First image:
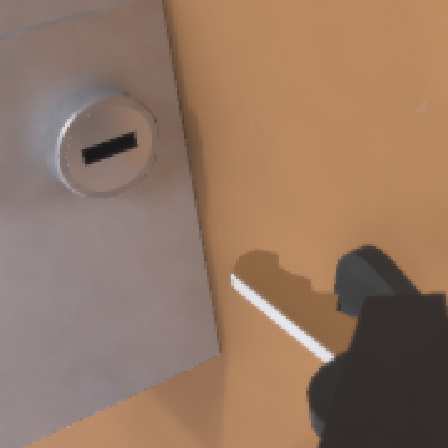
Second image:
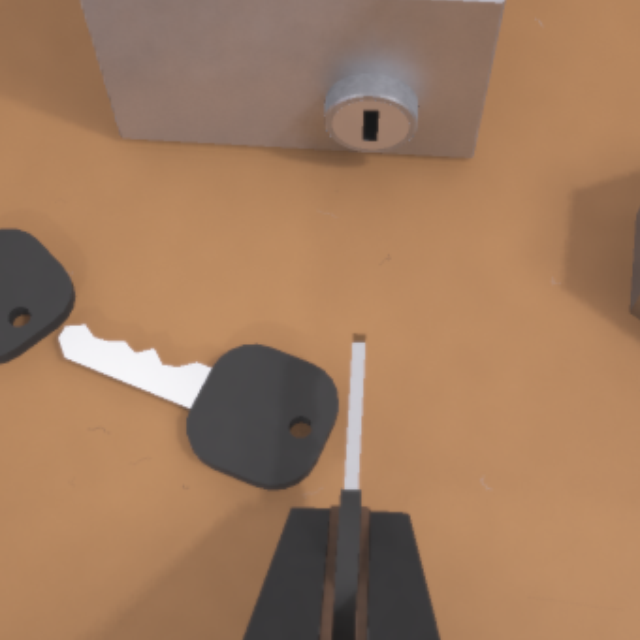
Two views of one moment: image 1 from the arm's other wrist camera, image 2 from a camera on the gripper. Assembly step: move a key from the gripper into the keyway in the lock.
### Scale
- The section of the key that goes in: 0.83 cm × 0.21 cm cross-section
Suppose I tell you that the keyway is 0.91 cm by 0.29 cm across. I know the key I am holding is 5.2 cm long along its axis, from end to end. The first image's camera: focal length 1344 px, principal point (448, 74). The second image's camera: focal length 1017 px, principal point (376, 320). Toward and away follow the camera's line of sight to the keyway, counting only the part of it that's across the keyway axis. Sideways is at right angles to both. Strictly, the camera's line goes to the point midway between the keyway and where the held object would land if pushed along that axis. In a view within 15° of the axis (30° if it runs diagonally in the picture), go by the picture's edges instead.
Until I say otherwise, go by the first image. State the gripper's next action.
It's lined up and straight, so slide it straight in.
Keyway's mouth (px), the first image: (109, 148)
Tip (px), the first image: (248, 259)
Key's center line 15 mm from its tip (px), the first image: (309, 306)
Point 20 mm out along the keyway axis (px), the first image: (168, 193)
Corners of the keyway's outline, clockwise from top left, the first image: (81, 149), (135, 130), (137, 146), (84, 166)
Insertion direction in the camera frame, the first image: [-0.61, -0.29, 0.74]
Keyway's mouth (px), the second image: (370, 125)
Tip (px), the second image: (359, 337)
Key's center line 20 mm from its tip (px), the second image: (353, 451)
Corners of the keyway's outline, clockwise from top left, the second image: (363, 109), (379, 110), (377, 141), (362, 140)
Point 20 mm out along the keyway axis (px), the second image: (365, 216)
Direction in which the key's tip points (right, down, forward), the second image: [0.04, -0.89, 0.46]
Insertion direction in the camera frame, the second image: [0.04, -0.89, 0.46]
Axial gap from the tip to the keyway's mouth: 44.0 mm
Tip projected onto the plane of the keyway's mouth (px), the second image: (370, 124)
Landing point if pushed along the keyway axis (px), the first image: (107, 149)

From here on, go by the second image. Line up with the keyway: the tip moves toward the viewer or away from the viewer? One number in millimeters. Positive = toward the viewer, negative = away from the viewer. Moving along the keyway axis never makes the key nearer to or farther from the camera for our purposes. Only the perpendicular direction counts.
-0.4
